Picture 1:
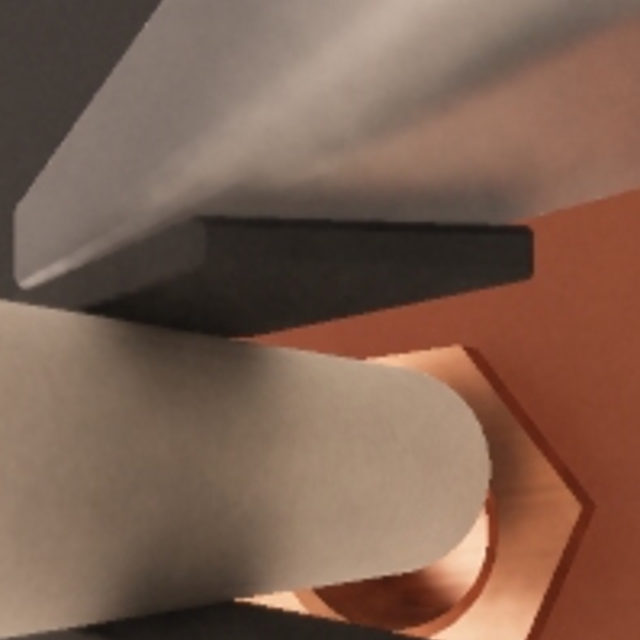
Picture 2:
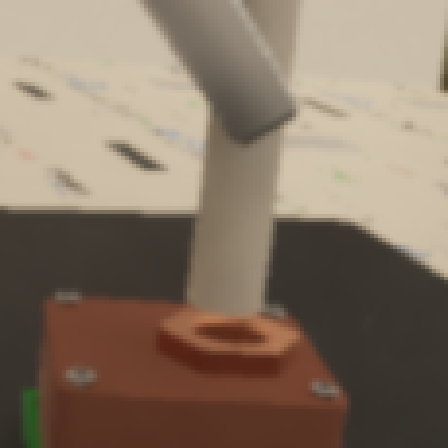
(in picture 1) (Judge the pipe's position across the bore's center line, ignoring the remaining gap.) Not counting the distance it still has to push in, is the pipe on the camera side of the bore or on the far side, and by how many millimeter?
On the camera side, 2.7 mm.
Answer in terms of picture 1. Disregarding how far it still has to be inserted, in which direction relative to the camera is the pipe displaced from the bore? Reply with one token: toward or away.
toward
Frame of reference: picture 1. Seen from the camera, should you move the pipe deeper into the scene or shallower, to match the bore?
Deeper
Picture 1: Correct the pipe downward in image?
Yes
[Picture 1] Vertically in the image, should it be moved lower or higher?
Lower
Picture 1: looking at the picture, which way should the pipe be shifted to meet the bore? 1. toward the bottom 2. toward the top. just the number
1
